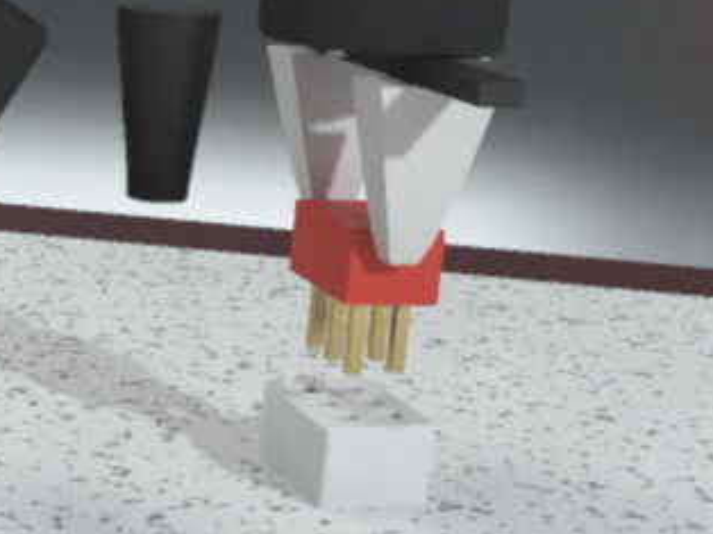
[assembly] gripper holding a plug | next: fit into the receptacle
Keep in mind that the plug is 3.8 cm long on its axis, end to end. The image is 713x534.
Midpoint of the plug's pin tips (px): (353, 359)
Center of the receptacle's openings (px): (348, 401)
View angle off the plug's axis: 75 deg
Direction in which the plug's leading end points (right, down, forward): [-0.08, 0.95, 0.29]
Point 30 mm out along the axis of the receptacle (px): (359, 289)
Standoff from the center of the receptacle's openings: 11.2 mm
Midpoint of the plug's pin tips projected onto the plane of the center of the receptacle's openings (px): (349, 400)
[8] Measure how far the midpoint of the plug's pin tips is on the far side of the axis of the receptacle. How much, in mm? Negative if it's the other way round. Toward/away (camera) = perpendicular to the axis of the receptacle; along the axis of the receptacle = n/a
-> 0.9
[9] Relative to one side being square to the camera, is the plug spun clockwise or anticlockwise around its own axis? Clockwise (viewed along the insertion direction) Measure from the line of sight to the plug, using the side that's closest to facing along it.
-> Anticlockwise
